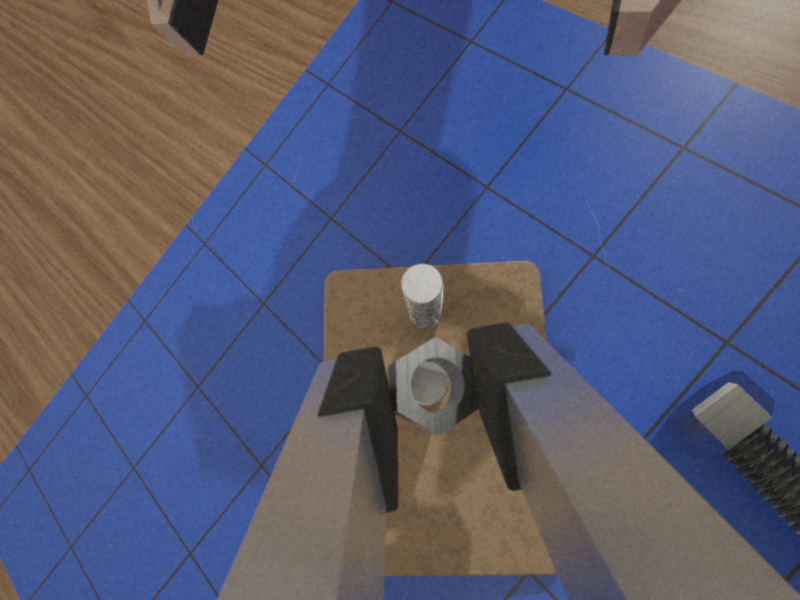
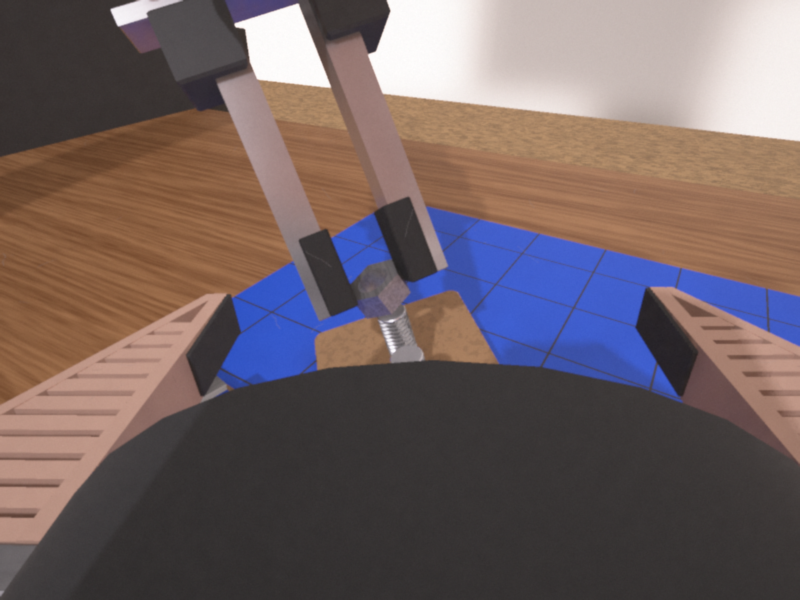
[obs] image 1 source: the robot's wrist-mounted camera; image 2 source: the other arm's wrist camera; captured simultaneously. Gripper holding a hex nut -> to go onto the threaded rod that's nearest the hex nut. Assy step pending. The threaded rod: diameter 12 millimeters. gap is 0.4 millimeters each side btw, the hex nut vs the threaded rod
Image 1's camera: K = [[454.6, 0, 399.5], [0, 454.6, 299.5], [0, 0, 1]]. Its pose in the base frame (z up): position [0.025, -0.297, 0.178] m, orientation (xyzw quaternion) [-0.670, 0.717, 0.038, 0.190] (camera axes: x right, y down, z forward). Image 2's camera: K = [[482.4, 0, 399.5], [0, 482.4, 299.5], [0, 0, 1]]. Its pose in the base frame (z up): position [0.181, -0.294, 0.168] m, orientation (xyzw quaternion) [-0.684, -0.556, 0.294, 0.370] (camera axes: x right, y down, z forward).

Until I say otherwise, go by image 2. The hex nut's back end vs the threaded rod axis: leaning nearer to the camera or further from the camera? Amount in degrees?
1 degree nearer
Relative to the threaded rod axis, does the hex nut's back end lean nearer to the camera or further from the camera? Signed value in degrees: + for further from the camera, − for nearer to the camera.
-1
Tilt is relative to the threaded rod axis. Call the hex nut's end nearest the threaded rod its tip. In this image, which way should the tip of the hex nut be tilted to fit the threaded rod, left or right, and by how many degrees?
Left, 16 degrees
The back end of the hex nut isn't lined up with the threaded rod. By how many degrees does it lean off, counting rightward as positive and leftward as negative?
-16°
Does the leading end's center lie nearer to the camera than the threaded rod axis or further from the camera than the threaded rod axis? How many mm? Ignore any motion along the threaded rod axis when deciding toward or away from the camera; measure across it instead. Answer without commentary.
1 mm further
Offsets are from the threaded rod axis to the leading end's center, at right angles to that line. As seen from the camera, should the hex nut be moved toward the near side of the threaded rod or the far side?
near
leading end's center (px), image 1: (426, 387)
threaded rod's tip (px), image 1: (426, 382)
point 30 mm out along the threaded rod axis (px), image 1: (423, 376)
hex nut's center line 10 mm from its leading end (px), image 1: (437, 385)
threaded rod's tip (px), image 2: (390, 311)
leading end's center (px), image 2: (386, 298)
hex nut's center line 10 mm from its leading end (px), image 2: (372, 280)
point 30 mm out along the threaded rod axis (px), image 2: (369, 246)
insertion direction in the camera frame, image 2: [0.24, 0.78, 0.58]
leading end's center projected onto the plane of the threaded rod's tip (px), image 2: (390, 309)
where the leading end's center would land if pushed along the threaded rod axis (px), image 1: (426, 387)
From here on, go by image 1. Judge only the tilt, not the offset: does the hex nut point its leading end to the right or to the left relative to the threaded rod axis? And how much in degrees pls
16 degrees left
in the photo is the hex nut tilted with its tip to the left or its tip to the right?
left
